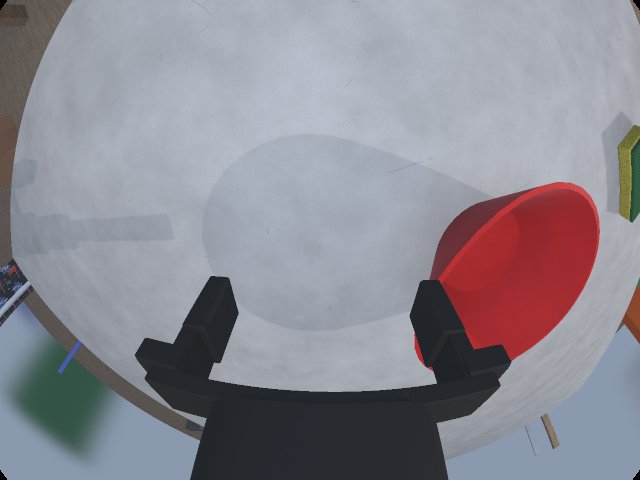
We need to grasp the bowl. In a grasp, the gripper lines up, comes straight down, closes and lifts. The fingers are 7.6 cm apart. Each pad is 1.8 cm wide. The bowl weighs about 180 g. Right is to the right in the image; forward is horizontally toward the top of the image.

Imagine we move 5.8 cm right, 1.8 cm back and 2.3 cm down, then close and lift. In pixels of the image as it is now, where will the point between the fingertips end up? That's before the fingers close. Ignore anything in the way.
(429, 293)

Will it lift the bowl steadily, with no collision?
No.
